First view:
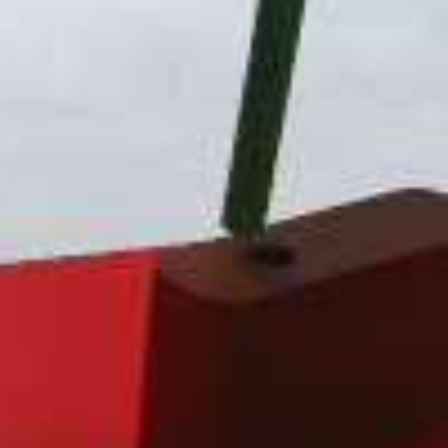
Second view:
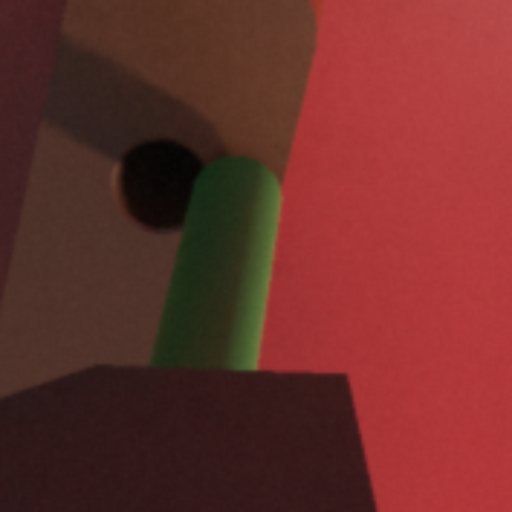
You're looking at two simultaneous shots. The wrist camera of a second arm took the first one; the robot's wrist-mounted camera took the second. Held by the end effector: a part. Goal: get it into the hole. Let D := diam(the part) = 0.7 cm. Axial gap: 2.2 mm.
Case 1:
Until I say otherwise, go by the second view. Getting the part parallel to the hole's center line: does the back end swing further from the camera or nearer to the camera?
nearer
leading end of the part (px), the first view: (241, 229)
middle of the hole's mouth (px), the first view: (273, 255)
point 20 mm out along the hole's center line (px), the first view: (288, 127)
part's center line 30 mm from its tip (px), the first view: (276, 30)
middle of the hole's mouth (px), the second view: (161, 185)
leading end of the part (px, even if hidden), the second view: (237, 193)
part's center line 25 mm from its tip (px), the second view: (208, 340)
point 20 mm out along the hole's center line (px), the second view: (129, 266)
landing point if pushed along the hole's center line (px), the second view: (239, 186)
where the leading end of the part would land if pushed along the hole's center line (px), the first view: (240, 243)

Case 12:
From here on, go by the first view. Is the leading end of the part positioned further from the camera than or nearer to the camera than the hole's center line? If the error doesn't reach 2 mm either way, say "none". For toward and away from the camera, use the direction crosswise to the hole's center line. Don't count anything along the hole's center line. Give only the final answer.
further

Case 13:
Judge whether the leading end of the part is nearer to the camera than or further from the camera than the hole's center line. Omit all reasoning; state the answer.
further

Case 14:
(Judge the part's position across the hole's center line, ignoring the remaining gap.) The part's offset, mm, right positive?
-5.4 mm

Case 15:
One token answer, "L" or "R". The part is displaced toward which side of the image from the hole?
L
